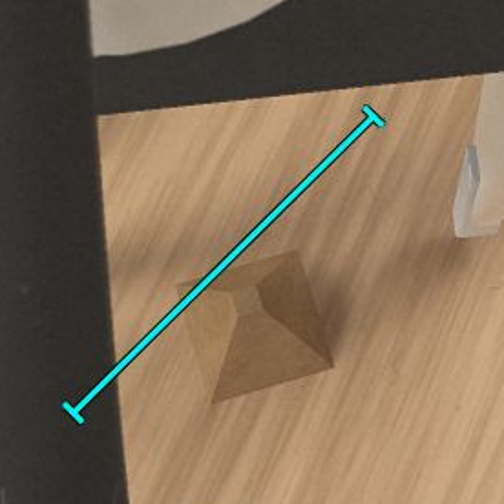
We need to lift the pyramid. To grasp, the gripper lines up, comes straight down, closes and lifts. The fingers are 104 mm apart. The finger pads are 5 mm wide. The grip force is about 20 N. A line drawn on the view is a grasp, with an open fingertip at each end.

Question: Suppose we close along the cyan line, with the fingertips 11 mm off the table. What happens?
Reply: It slips out of the fingers as they lift.
